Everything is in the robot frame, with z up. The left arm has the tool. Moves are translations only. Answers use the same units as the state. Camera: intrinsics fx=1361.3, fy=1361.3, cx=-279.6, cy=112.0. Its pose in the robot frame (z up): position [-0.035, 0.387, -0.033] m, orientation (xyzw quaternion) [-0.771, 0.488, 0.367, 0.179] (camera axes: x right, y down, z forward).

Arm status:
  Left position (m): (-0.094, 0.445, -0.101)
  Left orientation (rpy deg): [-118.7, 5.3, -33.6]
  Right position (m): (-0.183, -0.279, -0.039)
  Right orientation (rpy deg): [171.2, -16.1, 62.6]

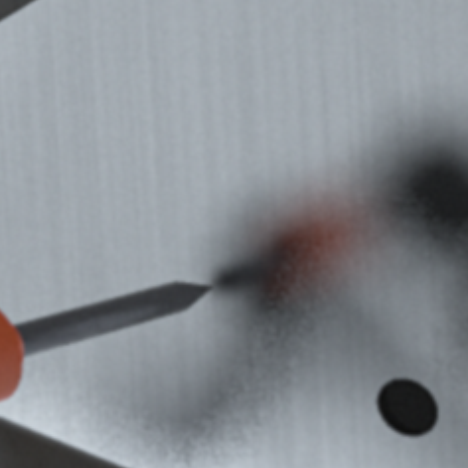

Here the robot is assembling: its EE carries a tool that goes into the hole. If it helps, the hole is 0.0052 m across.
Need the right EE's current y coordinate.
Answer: -0.279
